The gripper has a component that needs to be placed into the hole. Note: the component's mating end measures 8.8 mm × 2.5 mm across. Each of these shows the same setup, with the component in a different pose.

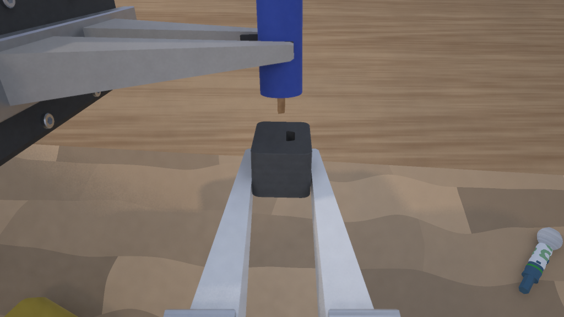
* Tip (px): (281,110)
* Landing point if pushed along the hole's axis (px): (281,135)

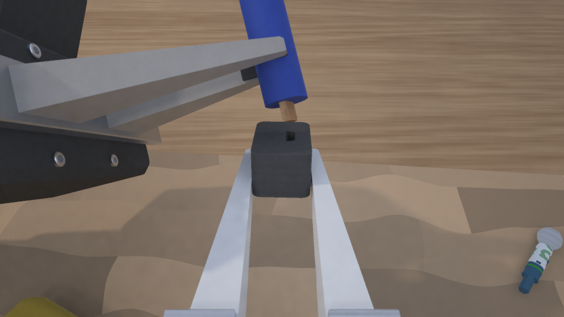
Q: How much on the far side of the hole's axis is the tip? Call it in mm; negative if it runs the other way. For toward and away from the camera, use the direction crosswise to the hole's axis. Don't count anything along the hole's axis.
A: -4.1
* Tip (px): (291,121)
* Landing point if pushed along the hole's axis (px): (290,140)

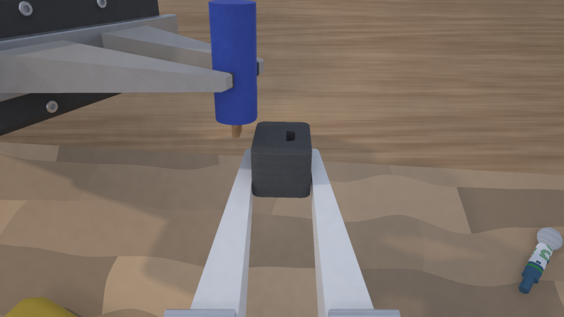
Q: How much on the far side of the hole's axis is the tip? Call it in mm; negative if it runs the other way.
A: +1.0
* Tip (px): (237,134)
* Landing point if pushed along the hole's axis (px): (237,135)

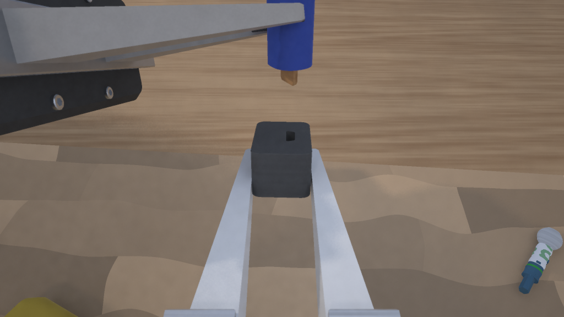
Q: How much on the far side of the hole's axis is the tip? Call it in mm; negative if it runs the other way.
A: +6.4
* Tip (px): (289,82)
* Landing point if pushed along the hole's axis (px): (288,129)

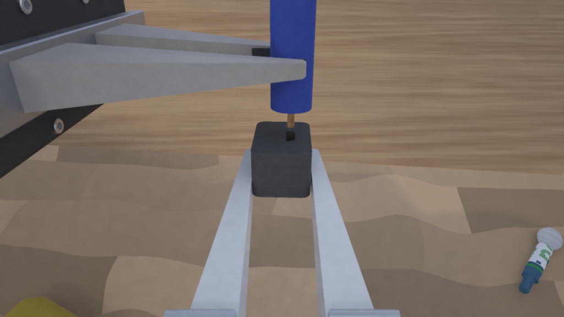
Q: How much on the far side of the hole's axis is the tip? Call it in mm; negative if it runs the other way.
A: 0.0
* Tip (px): (290,124)
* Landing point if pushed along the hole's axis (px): (290,136)

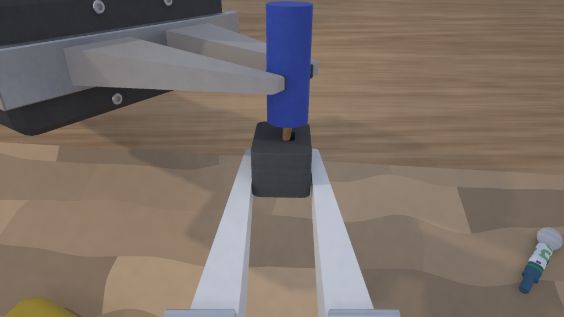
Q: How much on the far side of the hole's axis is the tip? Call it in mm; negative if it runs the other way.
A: -1.0
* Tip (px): (287,136)
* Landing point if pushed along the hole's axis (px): (287,137)

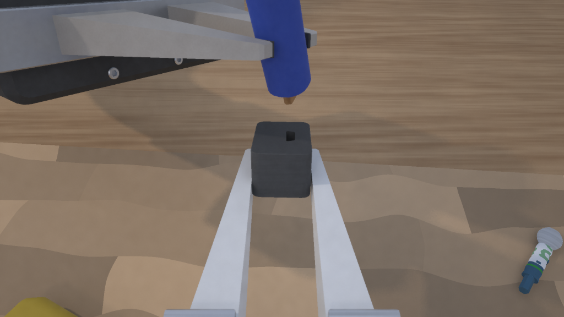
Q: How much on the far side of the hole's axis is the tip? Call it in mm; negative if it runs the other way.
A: +4.7
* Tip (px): (292,98)
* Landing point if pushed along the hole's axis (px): (291,131)

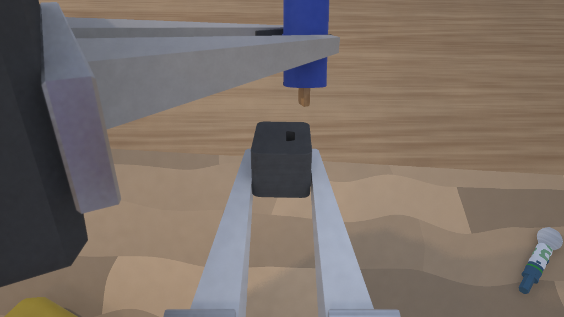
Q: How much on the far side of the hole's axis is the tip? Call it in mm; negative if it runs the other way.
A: +0.5
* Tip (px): (304,104)
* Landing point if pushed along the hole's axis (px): (303,135)
